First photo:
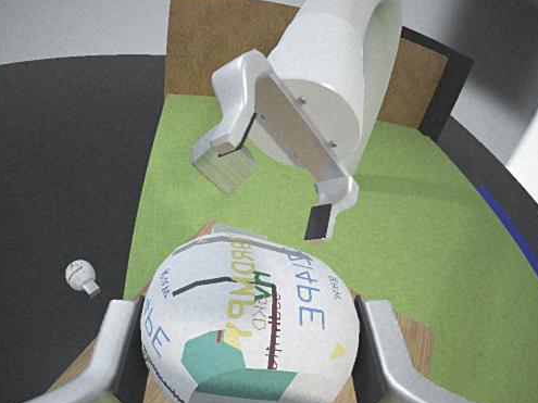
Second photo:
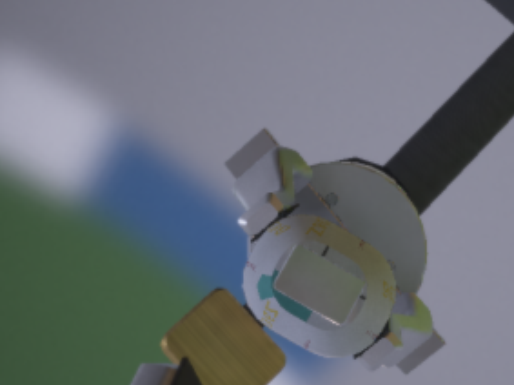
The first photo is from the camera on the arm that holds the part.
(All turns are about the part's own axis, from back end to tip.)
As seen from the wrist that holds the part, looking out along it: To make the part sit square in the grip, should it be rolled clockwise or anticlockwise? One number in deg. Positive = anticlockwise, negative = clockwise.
19

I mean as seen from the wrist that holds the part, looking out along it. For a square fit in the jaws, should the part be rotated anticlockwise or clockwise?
anticlockwise
